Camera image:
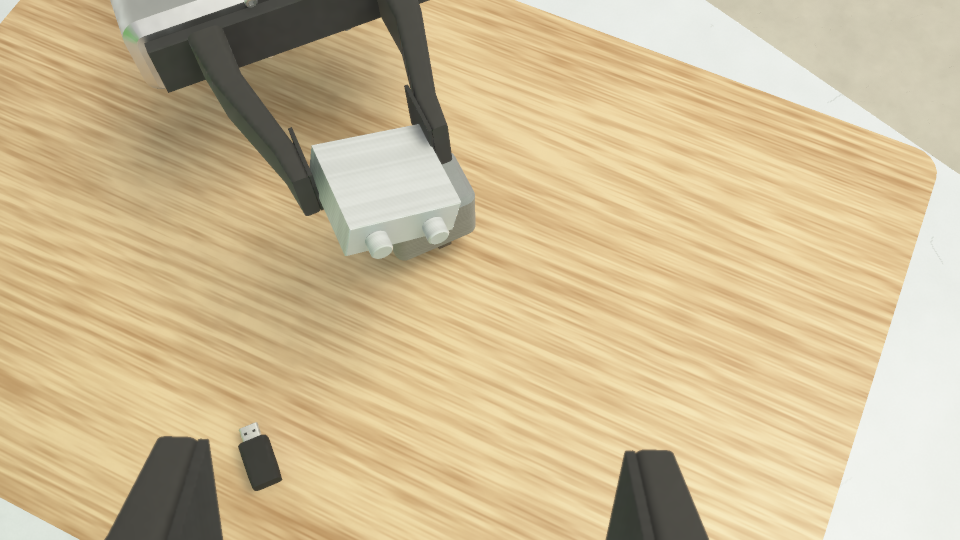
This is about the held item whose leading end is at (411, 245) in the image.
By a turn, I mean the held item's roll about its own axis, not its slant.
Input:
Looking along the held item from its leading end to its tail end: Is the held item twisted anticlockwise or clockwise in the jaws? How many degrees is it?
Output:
Clockwise, 15.7°
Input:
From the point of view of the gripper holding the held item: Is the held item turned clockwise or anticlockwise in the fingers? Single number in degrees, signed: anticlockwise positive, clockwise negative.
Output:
15.7
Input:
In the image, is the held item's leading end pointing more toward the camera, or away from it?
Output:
Toward
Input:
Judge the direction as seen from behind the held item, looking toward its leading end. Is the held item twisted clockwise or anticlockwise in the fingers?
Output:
Anticlockwise
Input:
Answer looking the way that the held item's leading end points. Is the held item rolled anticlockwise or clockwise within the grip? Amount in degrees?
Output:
Anticlockwise, 15.7°
